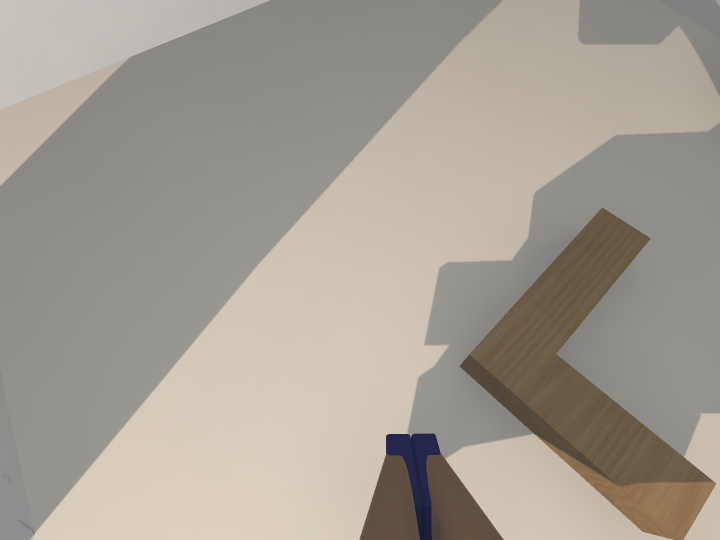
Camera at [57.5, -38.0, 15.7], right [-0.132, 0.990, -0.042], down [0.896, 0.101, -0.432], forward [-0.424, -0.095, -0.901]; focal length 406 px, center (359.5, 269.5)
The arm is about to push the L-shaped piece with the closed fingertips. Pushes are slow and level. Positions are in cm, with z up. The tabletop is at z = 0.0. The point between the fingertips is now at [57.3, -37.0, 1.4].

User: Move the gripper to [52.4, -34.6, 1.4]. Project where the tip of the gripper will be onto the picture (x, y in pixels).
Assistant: [488, 324]

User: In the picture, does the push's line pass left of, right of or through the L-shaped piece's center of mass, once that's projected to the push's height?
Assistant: Left of it

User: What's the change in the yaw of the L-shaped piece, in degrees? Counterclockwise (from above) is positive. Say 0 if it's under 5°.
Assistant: -23
